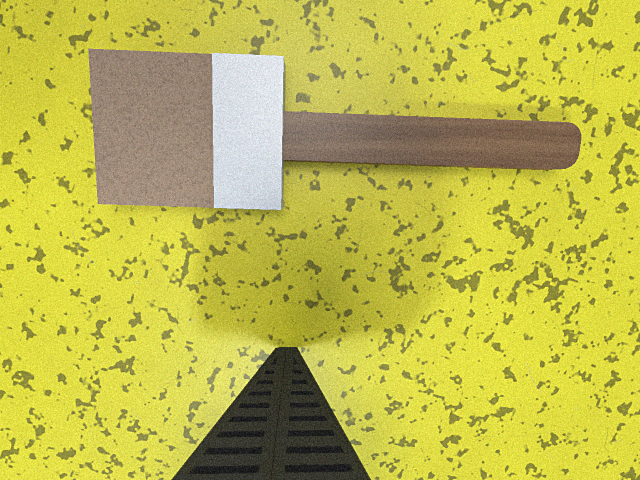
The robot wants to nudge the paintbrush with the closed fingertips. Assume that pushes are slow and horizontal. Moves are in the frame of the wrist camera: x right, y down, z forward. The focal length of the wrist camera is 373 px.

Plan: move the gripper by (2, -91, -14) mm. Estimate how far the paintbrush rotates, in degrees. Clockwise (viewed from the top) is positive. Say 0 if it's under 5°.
0
